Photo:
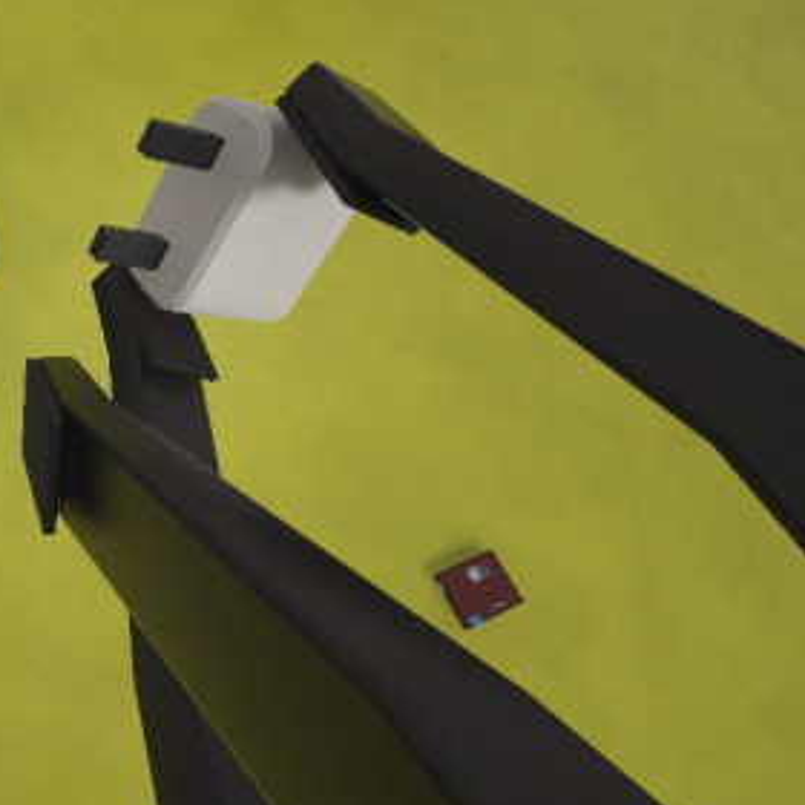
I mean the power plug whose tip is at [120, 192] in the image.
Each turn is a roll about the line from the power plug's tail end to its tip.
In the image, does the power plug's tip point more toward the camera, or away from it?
Toward

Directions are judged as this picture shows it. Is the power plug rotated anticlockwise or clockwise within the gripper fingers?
Anticlockwise

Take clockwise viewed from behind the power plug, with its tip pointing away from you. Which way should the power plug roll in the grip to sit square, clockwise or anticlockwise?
Anticlockwise

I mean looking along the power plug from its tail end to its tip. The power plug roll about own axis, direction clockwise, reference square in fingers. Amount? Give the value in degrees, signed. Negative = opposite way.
17
